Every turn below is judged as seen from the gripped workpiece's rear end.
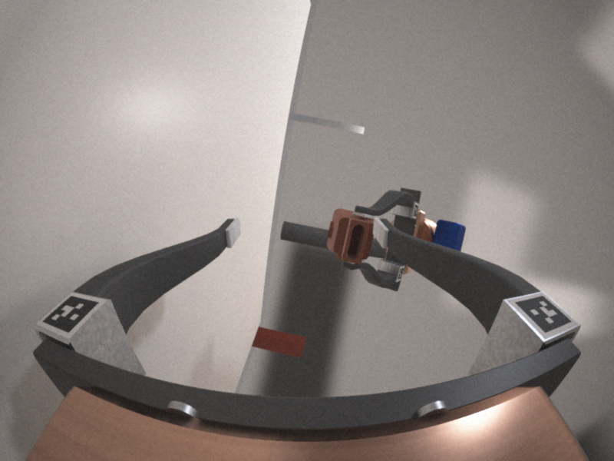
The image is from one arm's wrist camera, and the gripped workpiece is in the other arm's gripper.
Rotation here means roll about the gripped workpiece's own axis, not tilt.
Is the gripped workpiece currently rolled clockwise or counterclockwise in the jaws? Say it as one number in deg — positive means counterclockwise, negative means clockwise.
0

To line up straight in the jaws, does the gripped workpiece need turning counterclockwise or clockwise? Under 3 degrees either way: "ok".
ok
